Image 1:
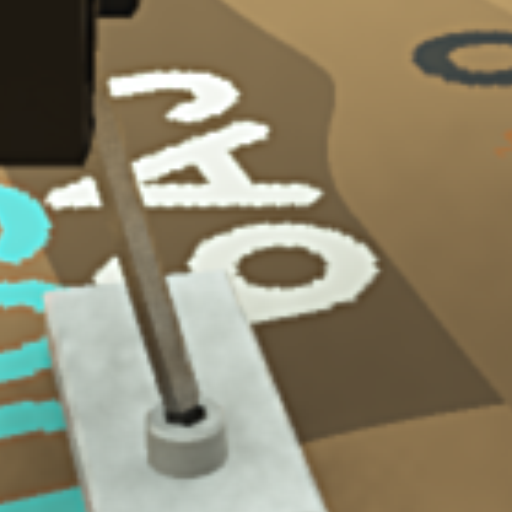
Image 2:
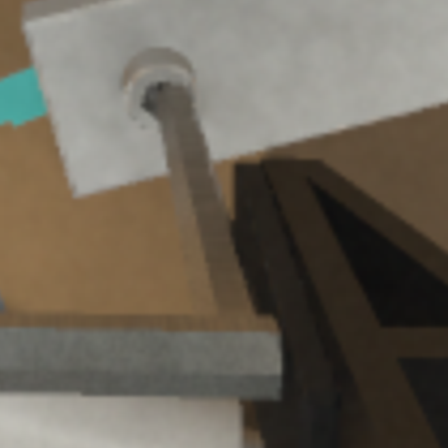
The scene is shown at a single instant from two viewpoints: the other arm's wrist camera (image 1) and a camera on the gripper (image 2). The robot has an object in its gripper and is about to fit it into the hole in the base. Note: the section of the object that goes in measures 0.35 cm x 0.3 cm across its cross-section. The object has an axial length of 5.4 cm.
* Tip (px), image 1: (183, 403)
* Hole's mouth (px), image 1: (185, 414)
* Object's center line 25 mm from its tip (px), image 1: (105, 145)
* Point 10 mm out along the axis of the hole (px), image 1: (180, 311)
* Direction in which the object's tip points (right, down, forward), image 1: [0.15, 0.76, 0.63]
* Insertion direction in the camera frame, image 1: [-0.05, 0.80, 0.60]
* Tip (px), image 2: (173, 99)
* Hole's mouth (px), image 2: (162, 100)
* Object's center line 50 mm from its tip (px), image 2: (233, 335)
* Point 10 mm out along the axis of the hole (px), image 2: (172, 152)
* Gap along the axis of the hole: 0.4 mm
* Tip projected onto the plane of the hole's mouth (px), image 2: (173, 97)
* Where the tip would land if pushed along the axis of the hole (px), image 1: (183, 407)

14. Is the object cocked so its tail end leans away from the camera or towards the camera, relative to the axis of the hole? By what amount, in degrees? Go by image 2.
Towards, 12°

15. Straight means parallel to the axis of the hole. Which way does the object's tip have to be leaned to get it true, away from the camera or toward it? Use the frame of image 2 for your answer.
Toward

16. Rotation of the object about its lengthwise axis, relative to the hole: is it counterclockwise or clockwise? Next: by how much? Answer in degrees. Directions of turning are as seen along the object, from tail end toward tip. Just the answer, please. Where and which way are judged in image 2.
Clockwise, 15°
